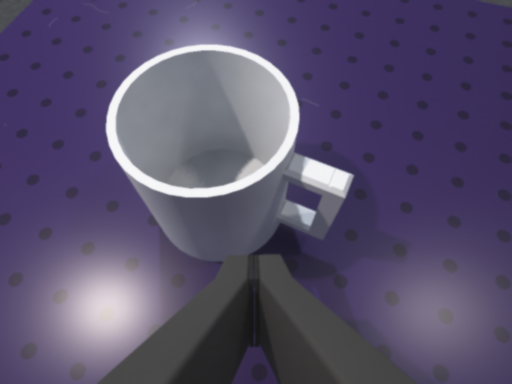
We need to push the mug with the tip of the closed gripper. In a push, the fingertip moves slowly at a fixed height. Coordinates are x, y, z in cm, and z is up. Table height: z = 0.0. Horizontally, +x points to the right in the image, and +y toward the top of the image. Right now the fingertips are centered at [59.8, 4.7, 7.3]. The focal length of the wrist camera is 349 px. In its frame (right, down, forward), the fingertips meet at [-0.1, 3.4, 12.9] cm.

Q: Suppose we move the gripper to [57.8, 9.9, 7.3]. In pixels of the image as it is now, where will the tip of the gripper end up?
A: [209, 164]

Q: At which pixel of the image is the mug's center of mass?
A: [225, 175]

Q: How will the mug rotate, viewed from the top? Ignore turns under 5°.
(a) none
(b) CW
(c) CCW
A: b

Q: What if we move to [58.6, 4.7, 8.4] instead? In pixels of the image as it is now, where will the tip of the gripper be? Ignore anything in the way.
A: [220, 278]

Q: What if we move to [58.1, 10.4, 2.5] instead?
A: [224, 201]

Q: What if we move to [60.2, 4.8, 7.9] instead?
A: [265, 277]

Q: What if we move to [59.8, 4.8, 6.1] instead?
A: [254, 288]

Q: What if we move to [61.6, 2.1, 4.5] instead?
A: [297, 364]

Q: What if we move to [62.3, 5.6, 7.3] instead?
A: [318, 261]
